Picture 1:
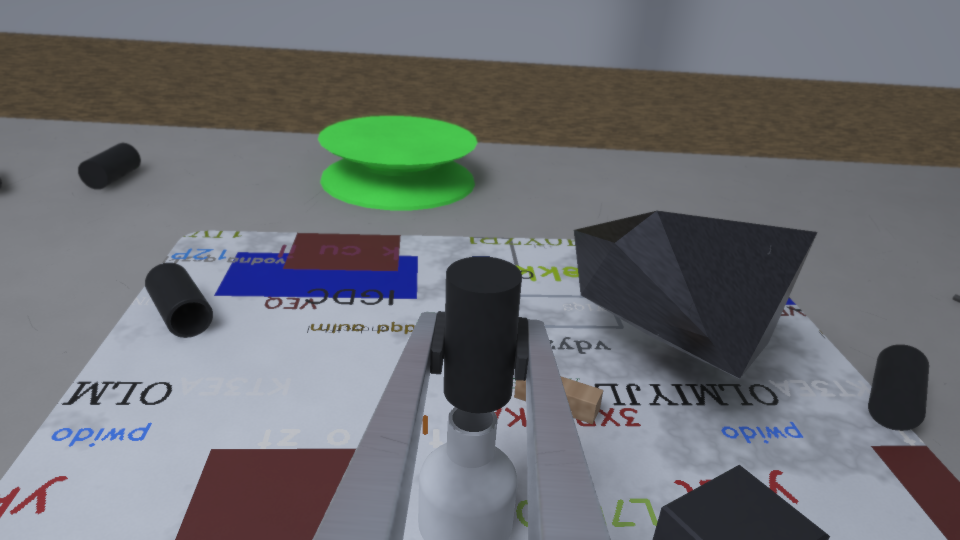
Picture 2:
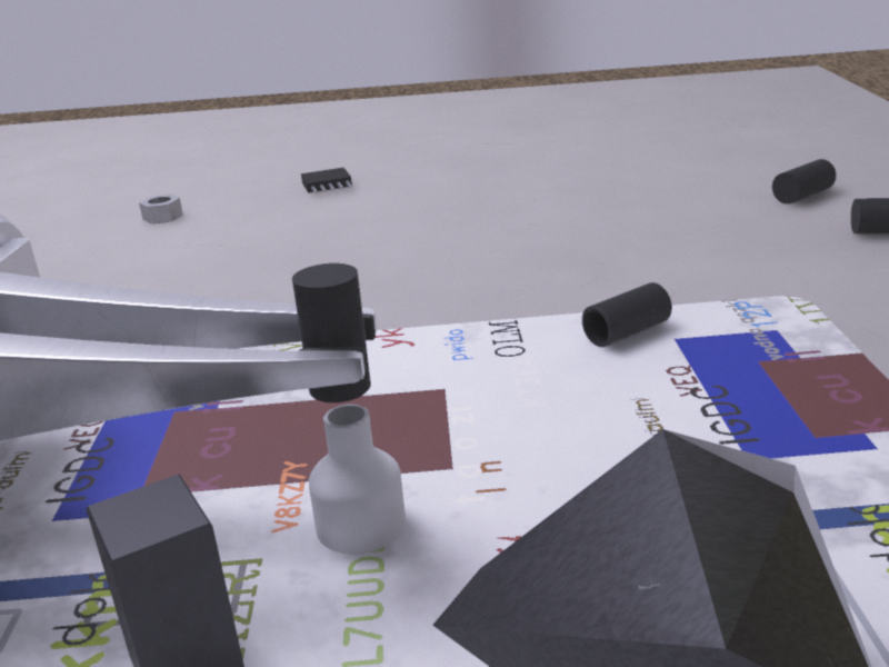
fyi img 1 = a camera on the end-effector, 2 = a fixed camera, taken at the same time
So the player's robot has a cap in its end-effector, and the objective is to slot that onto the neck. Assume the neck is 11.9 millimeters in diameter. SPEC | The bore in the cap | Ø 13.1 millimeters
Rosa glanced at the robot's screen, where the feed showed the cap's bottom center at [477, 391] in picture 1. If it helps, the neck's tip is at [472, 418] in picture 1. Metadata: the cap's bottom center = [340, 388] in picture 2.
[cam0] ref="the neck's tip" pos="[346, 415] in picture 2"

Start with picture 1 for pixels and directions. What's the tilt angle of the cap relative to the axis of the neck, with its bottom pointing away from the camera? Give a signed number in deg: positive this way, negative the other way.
0
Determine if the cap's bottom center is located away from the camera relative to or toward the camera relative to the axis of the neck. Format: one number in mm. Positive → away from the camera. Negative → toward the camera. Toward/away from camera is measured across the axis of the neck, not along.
-0.4
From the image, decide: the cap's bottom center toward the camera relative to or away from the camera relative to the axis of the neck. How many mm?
toward, 0.4 mm
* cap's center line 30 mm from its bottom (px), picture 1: [483, 278]
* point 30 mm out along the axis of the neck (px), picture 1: [480, 311]
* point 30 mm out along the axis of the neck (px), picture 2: [331, 310]
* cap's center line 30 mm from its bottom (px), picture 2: [325, 279]
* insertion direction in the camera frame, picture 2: [0.07, 0.89, 0.44]
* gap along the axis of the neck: 8.5 mm
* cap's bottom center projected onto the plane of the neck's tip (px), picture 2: [344, 416]
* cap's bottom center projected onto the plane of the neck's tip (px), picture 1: [475, 419]
